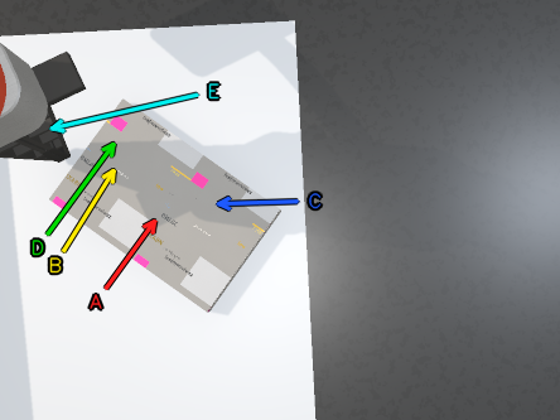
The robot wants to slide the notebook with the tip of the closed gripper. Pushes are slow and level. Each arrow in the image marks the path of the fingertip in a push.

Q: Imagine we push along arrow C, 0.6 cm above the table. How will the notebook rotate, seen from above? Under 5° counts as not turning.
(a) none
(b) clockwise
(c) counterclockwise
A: b
